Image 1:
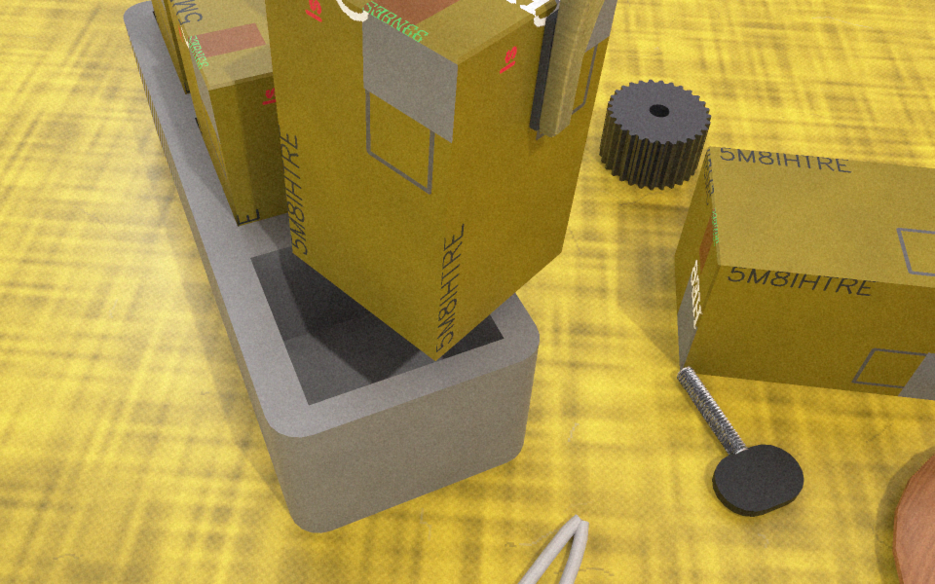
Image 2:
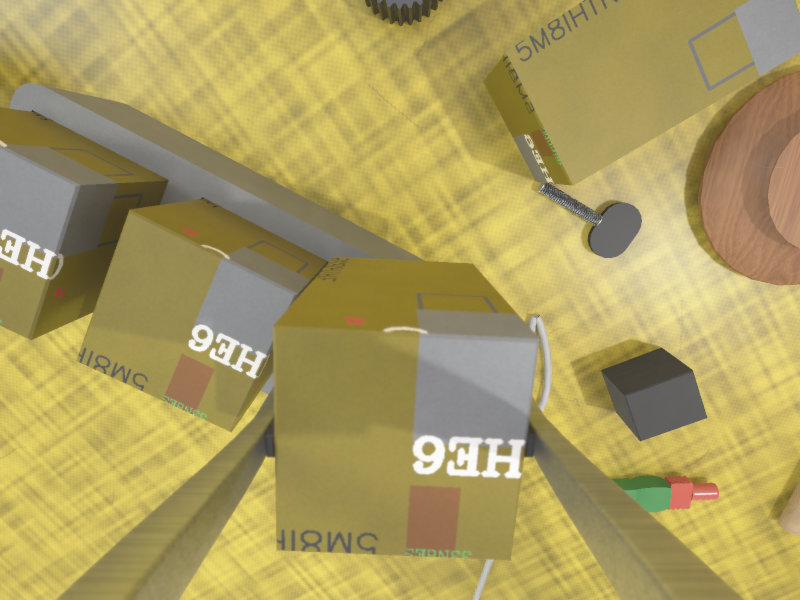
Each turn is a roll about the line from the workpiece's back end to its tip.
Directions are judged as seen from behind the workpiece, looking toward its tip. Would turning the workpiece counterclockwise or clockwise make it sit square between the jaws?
counterclockwise
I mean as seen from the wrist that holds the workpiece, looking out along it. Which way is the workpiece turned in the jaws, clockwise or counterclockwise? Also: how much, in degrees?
2.9° clockwise
